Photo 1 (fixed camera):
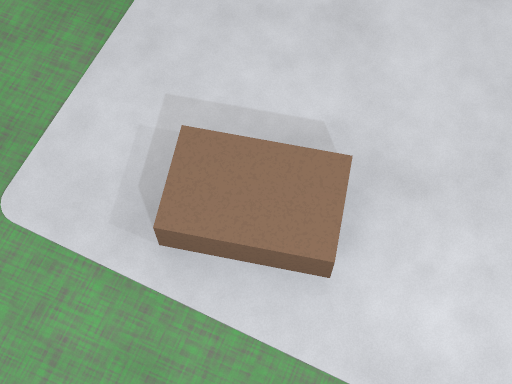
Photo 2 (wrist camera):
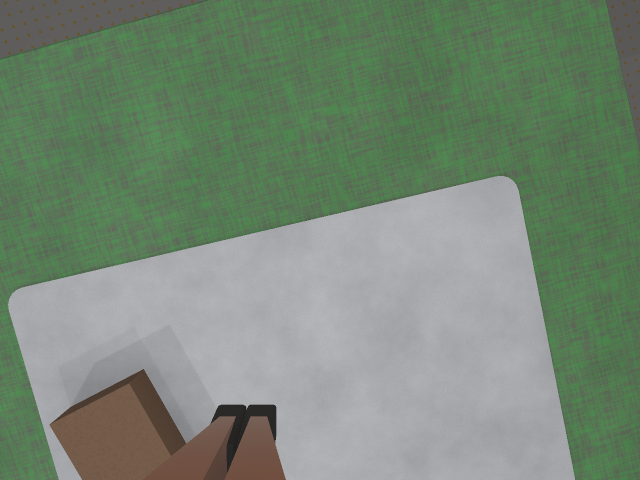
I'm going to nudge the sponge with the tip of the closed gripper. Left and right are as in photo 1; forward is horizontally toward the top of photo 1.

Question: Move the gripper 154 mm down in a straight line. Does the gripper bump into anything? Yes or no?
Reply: No
